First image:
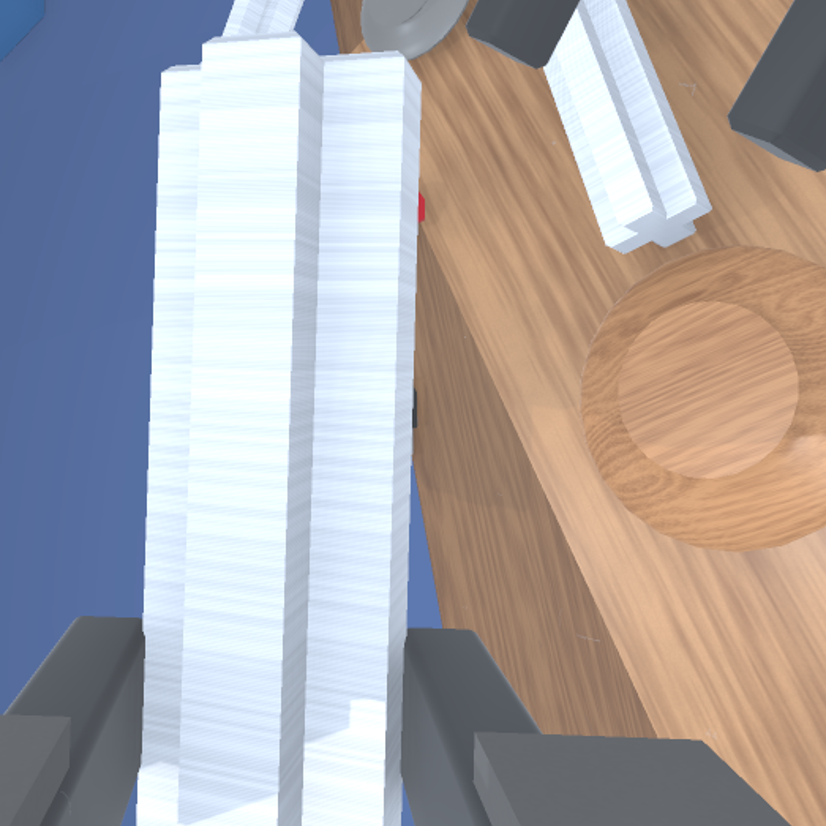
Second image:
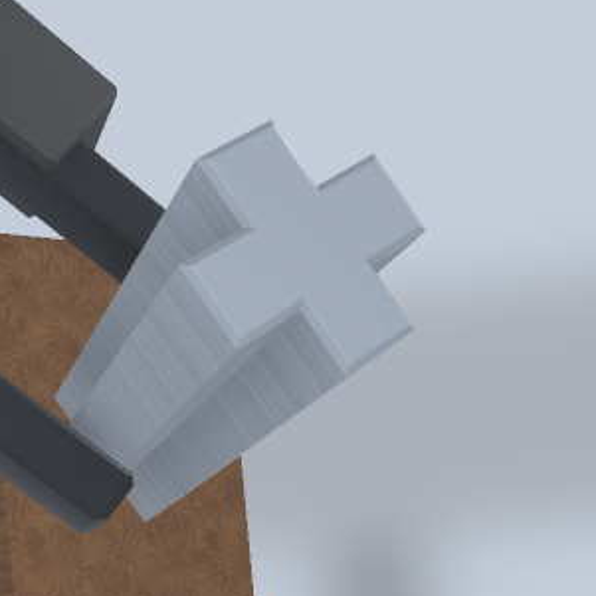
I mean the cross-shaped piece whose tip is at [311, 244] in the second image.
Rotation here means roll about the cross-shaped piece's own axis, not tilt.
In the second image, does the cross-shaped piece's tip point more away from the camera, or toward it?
Toward
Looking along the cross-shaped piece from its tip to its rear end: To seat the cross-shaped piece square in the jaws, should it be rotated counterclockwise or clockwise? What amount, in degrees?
Counterclockwise, 18°
